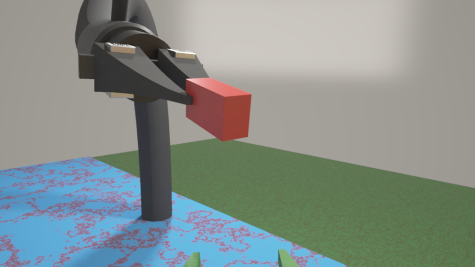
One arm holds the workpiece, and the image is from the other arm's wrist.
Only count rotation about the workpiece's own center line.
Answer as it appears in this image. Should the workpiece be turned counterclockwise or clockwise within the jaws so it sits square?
Clockwise

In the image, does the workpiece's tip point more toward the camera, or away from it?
Toward

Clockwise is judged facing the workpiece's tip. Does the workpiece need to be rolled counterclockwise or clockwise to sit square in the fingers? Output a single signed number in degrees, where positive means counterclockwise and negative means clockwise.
-5

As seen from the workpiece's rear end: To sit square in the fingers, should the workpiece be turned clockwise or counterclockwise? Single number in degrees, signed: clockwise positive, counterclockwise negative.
-5
